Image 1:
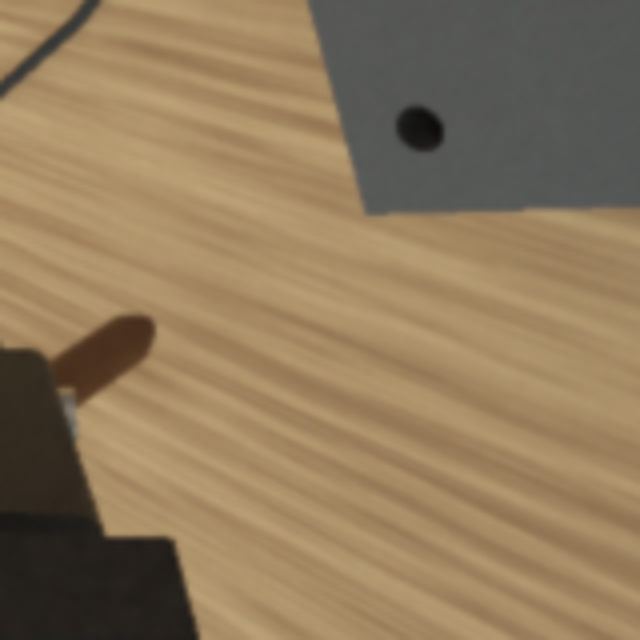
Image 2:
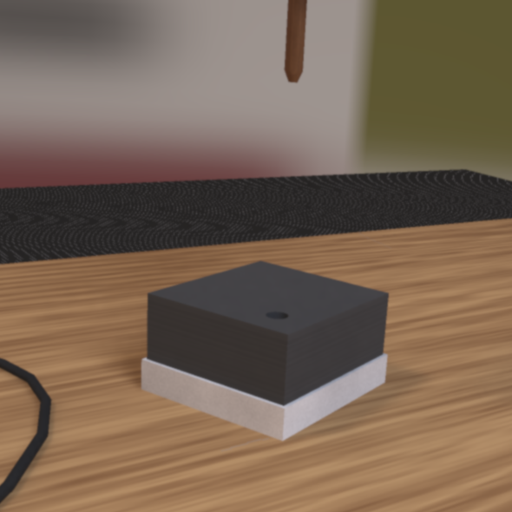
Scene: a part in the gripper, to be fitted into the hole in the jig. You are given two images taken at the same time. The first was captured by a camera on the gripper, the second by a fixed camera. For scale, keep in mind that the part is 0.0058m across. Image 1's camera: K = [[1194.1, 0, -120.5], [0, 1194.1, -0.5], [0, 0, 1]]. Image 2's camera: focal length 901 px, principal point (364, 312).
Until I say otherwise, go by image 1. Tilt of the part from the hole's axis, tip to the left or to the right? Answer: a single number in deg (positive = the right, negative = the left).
0
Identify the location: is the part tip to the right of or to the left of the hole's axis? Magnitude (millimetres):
Right, 0.5 mm
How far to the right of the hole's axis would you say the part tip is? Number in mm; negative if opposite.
+0.5
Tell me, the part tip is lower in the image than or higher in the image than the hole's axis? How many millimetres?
Lower, 0.8 mm
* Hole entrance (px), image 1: (419, 129)
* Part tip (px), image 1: (146, 326)
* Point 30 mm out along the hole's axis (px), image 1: (331, 189)
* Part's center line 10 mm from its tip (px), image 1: (95, 362)
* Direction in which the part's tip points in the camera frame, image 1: [0.72, -0.22, 0.66]
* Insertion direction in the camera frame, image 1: [0.72, -0.22, 0.66]
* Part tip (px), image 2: (292, 82)
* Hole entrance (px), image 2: (277, 315)
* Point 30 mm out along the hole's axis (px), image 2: (282, 229)
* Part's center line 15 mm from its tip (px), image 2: (295, 32)
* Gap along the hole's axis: 77.1 mm
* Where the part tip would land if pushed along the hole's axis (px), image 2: (279, 315)
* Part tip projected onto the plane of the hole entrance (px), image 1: (422, 134)
